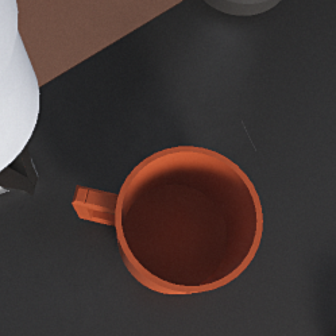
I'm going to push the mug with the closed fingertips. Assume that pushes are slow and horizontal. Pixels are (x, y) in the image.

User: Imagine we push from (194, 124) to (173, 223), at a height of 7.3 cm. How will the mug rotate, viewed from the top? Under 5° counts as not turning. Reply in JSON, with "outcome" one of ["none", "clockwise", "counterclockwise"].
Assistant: {"outcome": "none"}

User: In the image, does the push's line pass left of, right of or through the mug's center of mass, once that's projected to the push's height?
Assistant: Through it

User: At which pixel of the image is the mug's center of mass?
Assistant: (170, 227)

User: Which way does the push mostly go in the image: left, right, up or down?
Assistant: down
